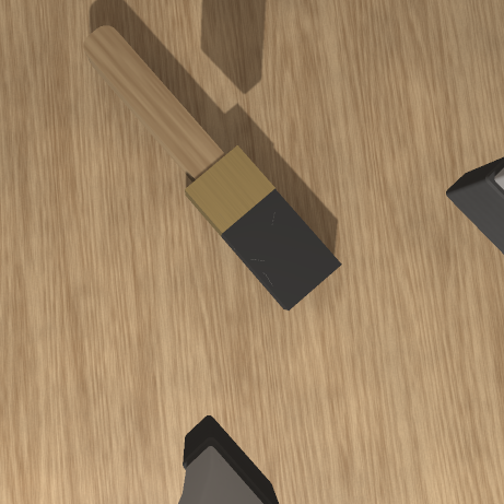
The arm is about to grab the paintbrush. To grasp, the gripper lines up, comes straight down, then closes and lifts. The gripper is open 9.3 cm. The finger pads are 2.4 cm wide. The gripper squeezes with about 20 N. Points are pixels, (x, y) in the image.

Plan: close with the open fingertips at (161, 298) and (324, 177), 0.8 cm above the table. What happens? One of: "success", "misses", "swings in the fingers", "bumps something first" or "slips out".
success
